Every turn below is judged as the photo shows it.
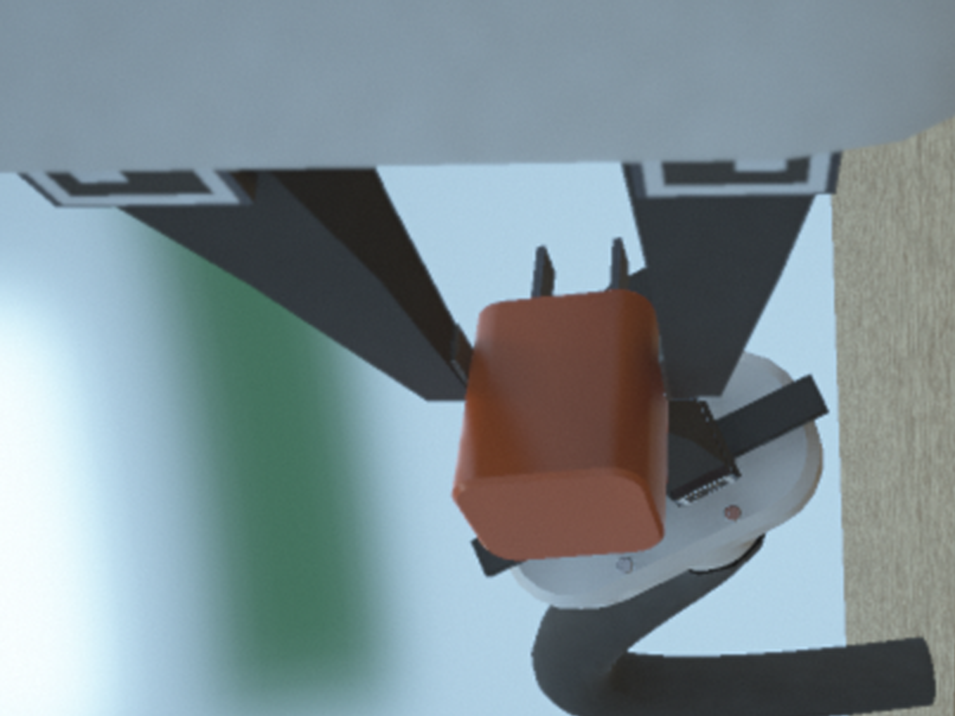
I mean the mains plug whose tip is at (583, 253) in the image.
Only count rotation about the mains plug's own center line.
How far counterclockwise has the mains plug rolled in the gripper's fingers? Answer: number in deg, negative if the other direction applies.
7
